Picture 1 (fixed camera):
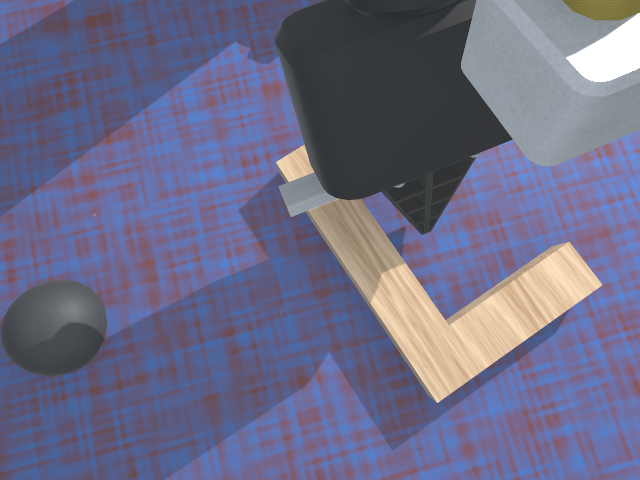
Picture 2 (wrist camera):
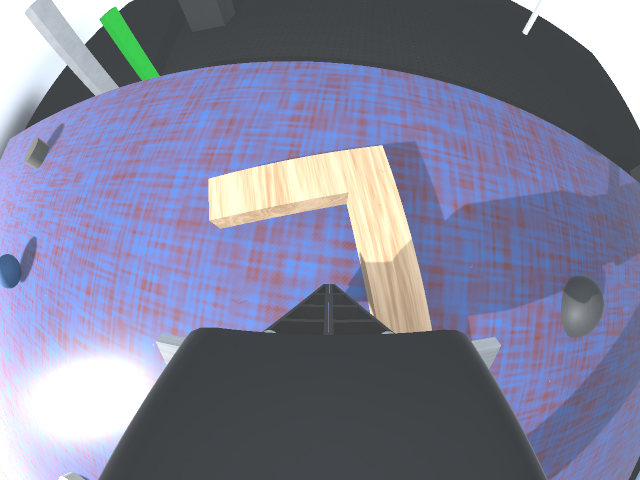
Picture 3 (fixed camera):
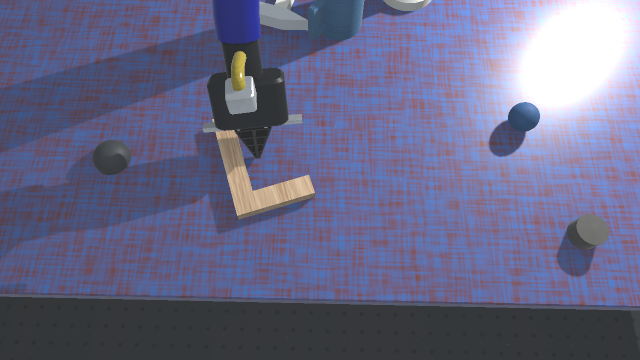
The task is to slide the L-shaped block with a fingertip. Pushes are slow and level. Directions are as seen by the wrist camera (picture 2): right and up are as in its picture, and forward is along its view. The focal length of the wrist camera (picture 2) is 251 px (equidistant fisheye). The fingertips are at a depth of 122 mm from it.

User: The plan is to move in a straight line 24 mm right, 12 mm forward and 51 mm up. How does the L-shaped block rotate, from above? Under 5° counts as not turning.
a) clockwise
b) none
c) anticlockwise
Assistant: b
